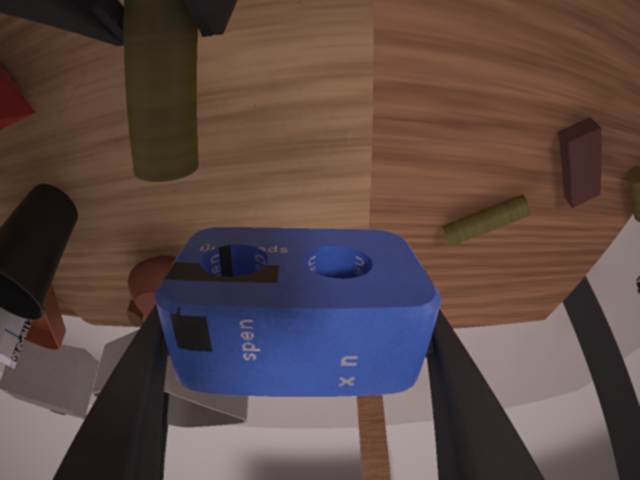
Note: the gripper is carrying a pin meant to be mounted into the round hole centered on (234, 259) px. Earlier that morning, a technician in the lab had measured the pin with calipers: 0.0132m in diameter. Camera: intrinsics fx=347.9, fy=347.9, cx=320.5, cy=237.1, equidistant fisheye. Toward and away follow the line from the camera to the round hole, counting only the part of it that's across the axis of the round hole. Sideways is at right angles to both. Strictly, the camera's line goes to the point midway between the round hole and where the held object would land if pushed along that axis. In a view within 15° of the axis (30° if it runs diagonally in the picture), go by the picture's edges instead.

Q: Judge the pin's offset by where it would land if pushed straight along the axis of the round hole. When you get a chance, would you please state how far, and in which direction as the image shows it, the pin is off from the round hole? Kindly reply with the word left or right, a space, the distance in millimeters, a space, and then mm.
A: left 12.4 mm
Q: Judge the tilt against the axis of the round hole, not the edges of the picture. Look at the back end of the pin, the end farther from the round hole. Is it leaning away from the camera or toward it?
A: Toward it
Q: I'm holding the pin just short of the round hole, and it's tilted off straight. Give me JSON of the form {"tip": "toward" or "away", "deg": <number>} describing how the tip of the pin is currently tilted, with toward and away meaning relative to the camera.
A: {"tip": "away", "deg": 10.2}
